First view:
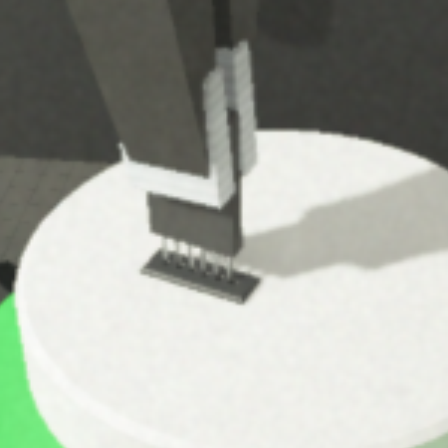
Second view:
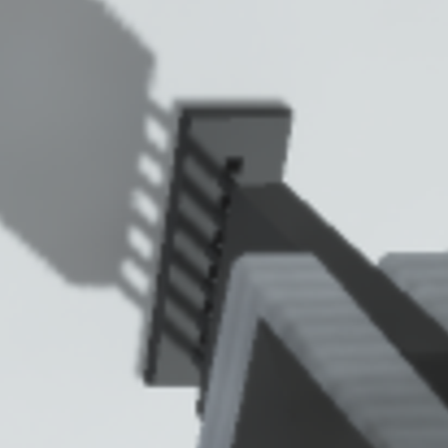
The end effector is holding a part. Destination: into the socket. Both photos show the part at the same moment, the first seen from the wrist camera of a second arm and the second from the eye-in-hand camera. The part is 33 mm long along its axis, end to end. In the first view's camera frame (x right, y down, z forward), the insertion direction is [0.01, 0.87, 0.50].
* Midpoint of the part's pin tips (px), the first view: (197, 267)
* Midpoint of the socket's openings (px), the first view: (199, 272)
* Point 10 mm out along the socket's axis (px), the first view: (198, 225)
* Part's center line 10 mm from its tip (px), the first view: (194, 222)
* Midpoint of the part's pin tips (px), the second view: (208, 267)
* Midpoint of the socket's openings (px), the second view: (219, 255)
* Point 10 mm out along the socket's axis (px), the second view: (264, 311)
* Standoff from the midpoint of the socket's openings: 0.2 mm
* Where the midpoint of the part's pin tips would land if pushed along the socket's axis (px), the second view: (207, 266)
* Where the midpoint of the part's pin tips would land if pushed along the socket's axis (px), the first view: (197, 268)
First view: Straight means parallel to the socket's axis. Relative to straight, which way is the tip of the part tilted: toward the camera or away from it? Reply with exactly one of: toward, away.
away
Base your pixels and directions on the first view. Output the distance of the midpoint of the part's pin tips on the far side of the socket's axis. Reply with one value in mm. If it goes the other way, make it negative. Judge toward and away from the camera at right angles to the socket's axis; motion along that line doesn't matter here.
1.0
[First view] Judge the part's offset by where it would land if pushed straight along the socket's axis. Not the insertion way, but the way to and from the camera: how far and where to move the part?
1.0 mm closer to the camera
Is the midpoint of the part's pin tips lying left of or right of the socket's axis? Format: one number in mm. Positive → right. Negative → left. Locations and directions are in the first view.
-0.4
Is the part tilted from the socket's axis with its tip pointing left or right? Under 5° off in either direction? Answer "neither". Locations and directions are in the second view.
neither
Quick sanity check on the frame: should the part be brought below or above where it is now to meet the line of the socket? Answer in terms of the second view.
Above
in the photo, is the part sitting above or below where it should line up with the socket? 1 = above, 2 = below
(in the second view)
2
